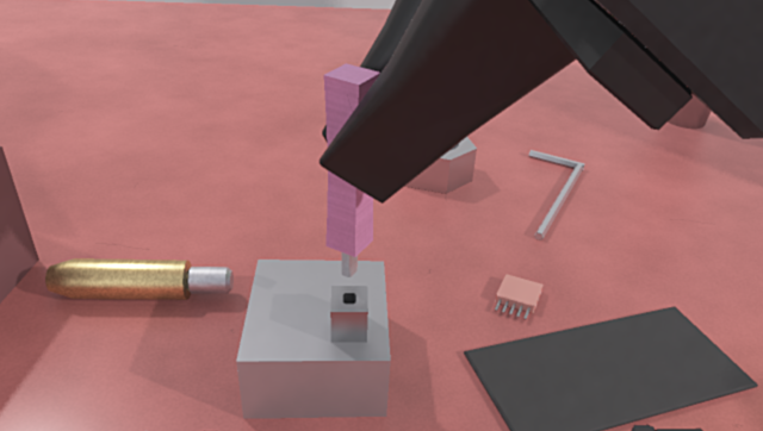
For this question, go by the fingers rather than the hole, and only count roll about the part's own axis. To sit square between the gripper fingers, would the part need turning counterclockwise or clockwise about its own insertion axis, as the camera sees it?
Counterclockwise
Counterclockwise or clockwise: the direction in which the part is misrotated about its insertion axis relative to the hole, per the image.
clockwise
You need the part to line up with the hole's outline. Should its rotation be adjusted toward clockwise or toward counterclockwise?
It should be adjusted toward counterclockwise.
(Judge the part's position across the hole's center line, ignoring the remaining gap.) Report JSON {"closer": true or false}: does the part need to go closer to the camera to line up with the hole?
{"closer": true}
